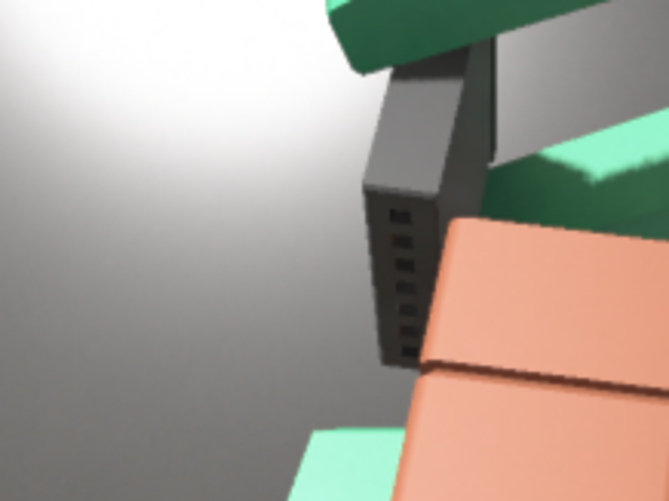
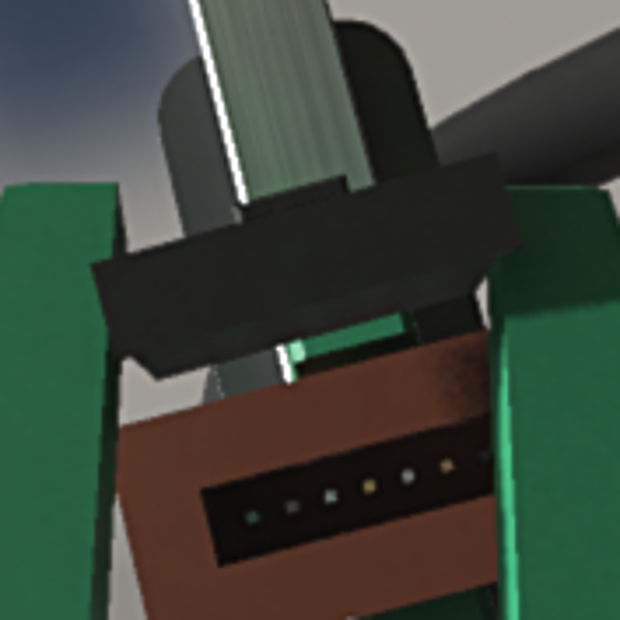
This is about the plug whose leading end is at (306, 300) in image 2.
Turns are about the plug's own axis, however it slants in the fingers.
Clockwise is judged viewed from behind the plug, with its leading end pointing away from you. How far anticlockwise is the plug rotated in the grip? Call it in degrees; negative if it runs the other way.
16
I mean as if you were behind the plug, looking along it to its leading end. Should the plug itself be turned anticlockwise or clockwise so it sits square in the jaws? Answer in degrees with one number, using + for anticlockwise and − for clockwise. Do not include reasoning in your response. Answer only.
-16
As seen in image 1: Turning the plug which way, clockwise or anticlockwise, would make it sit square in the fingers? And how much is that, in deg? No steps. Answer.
16° anticlockwise
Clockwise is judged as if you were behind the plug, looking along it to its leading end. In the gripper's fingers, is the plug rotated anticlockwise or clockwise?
anticlockwise
